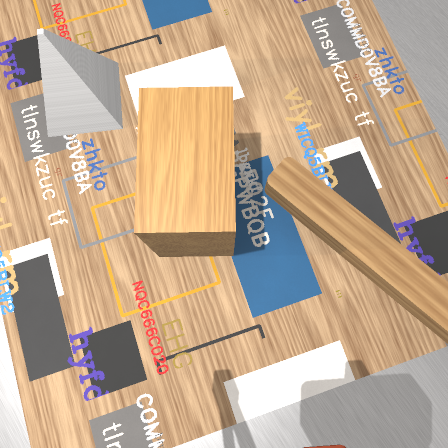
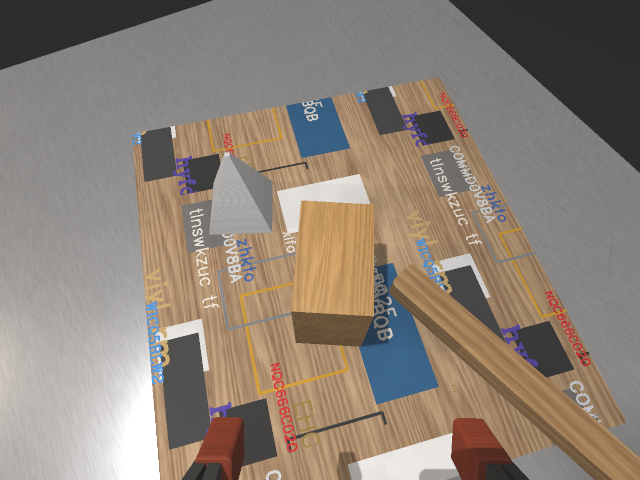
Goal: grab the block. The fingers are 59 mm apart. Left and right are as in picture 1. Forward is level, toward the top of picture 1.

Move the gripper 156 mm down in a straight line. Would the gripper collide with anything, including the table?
No.
